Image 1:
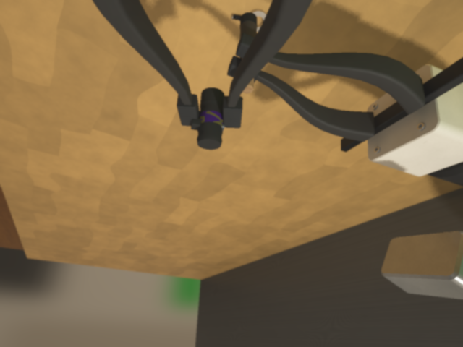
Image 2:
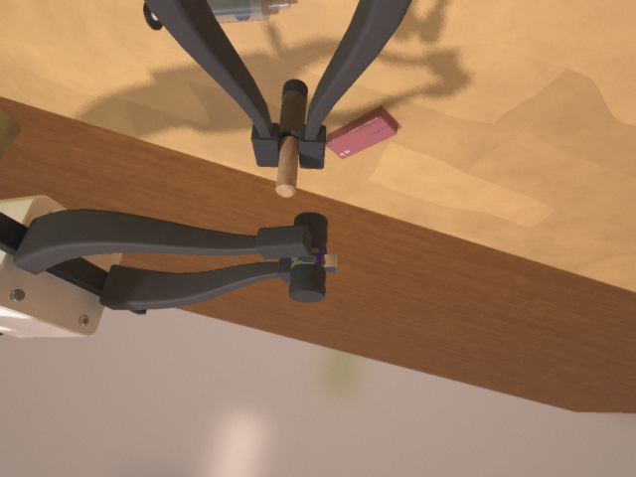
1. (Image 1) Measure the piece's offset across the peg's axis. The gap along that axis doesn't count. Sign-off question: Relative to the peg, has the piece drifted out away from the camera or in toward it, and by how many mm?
Out away from the camera, 4.5 mm
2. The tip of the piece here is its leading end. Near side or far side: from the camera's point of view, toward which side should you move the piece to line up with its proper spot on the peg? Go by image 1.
Near side
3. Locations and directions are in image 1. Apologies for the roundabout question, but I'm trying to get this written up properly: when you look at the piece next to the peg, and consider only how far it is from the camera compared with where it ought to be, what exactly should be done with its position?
Move it closer to the camera
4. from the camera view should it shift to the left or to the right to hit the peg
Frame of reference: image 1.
to the right
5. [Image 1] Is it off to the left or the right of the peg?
left
